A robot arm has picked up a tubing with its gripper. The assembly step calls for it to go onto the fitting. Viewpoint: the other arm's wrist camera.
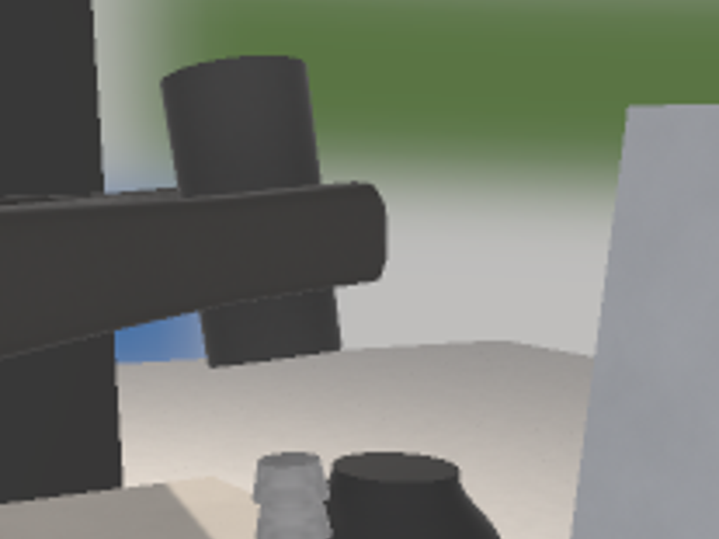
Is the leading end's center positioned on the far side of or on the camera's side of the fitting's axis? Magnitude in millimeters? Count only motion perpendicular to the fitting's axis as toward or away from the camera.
Camera's side, 5.7 mm

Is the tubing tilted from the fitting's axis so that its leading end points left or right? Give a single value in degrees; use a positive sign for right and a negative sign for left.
5

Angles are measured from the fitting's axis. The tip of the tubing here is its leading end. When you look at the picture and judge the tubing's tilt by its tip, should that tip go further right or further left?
The tip should go further left.

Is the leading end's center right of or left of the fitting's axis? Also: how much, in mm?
Left, 0.8 mm

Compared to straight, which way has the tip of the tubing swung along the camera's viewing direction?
Toward the camera

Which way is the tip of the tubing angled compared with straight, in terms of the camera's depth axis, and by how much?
Toward the camera, 7°

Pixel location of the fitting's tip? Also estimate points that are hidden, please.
[288, 459]

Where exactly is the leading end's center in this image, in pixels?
[275, 359]

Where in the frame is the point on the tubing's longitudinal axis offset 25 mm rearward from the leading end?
[237, 101]

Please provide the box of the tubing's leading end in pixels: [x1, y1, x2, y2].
[208, 350, 342, 368]

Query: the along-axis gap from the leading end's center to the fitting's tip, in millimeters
12.4 mm

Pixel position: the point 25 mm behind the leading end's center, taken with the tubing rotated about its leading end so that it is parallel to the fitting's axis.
[257, 95]

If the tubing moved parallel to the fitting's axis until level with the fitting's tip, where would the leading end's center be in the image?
[282, 471]
